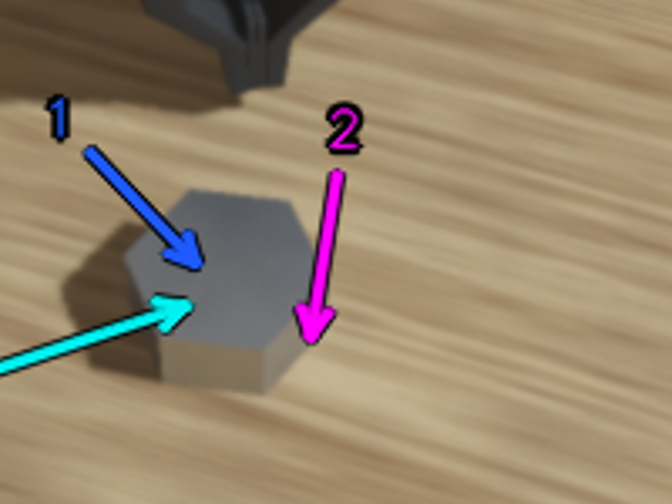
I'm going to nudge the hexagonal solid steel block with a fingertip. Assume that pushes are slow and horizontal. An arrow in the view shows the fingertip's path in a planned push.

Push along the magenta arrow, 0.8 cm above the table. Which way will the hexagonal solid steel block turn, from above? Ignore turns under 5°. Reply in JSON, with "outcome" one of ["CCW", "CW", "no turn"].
{"outcome": "CW"}
